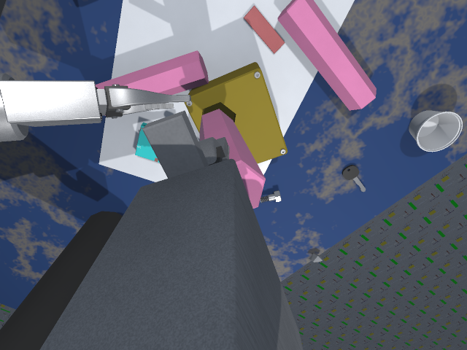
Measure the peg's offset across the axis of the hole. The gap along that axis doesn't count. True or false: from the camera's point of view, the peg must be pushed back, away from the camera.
True
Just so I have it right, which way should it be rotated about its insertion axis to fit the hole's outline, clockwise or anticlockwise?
Anticlockwise
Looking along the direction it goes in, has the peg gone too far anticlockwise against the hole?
No
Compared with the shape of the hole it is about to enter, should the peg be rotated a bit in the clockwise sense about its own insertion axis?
No
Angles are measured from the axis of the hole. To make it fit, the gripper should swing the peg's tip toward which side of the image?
Right
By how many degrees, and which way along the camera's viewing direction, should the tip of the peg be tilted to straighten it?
6° toward the camera
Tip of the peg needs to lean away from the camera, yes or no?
No
